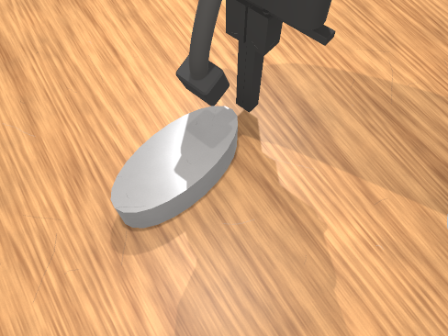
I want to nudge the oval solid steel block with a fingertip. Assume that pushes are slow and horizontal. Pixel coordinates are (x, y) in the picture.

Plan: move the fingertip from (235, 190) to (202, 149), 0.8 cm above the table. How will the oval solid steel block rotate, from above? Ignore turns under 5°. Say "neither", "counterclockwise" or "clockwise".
counterclockwise
